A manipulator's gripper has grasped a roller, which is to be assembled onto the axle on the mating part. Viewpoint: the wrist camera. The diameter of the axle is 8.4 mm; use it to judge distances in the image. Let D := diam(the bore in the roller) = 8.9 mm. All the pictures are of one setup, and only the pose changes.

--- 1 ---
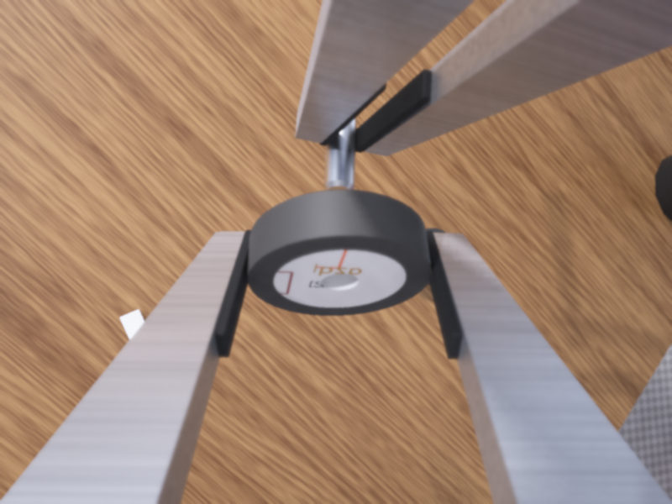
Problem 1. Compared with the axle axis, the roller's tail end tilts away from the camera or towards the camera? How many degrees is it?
11 deg towards

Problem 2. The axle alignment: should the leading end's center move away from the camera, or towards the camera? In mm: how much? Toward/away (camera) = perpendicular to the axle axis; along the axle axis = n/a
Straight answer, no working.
7.0 mm away

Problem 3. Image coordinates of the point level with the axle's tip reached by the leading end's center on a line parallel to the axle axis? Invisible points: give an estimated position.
[340, 179]

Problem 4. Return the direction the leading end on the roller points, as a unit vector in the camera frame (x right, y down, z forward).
[-0.04, -0.87, 0.48]

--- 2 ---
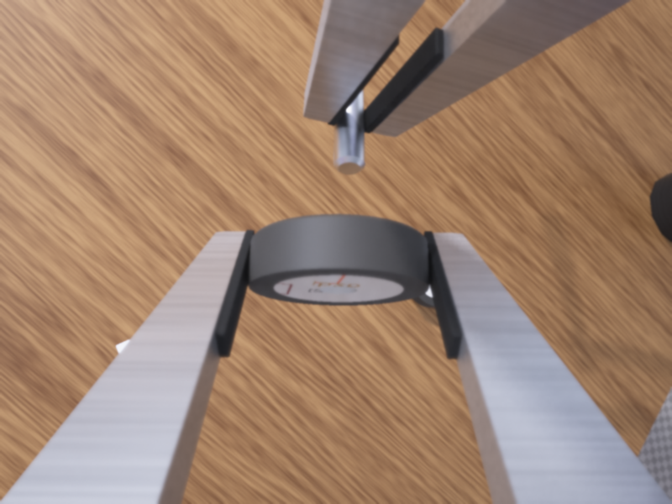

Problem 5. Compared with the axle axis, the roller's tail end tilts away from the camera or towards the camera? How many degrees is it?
7 deg away

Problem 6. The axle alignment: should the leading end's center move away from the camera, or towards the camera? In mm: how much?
0.3 mm towards

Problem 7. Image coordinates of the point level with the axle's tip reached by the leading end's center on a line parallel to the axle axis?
[339, 169]

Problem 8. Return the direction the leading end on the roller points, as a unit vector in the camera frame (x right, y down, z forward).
[0.01, -0.96, 0.28]

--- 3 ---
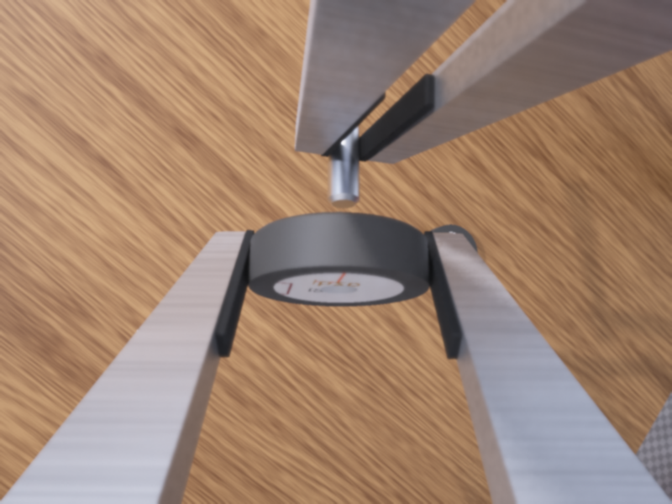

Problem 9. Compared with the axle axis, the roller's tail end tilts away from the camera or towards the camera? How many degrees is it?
0 deg

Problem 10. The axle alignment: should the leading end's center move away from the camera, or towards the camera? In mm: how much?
1.6 mm away

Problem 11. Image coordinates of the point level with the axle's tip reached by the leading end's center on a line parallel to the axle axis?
[339, 201]

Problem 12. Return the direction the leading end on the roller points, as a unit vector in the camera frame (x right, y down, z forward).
[0.01, -0.96, 0.30]

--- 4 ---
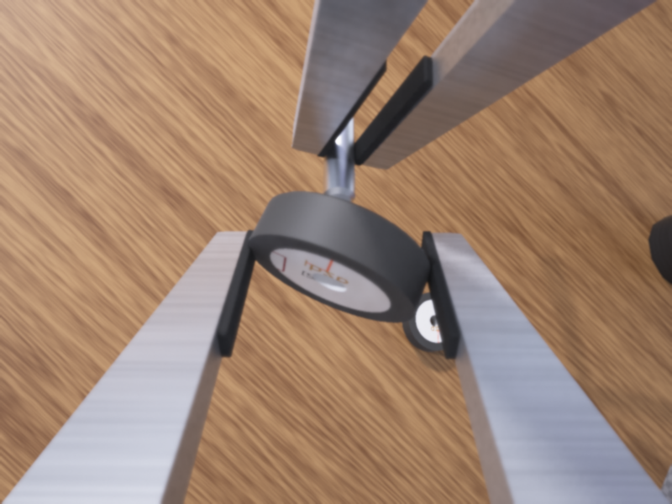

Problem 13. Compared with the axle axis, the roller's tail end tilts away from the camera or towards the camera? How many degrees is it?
7 deg away

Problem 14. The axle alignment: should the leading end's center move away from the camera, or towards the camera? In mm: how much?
1.4 mm towards

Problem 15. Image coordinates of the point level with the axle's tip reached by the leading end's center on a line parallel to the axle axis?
[347, 203]

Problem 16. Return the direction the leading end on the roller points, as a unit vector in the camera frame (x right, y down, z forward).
[0.39, -0.86, 0.34]

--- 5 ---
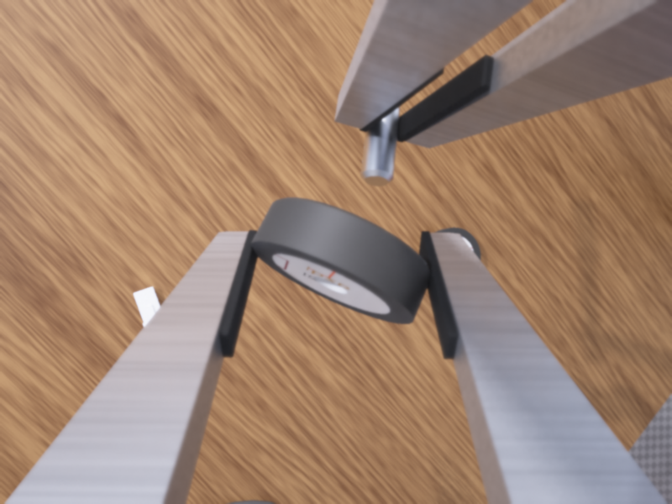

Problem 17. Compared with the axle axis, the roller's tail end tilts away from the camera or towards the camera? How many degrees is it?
1 deg away

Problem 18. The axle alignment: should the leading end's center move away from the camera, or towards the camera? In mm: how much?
1.3 mm towards

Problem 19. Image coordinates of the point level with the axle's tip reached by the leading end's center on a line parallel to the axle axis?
[357, 181]

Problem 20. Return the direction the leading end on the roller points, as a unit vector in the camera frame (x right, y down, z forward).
[0.42, -0.87, 0.25]
